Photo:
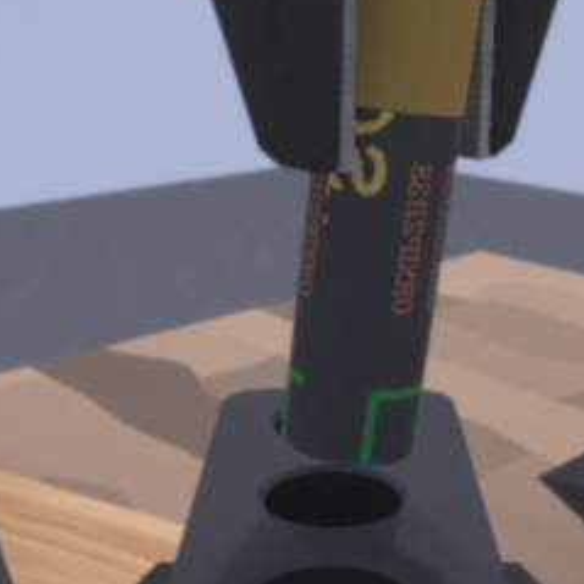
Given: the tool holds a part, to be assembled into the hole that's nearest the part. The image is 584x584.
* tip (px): [346, 442]
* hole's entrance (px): [332, 494]
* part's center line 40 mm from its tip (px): [397, 60]
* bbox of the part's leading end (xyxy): [281, 418, 412, 468]
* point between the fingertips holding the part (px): [389, 161]
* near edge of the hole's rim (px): [332, 524]
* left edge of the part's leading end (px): [280, 434]
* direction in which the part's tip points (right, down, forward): [-0.12, 0.95, 0.27]
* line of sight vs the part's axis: 69°
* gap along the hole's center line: 7 mm
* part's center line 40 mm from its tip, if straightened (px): [347, 57]
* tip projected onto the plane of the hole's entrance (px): [346, 503]
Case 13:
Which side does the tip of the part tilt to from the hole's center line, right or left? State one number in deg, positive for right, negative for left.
-7
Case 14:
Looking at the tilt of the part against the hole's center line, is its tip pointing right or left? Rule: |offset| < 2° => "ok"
left
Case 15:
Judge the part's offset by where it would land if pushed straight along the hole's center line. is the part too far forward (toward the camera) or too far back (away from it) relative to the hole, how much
too far forward, 3 mm
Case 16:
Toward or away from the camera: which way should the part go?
Away from the camera
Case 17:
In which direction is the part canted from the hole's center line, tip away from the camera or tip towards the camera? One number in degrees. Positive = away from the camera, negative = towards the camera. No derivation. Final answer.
-1
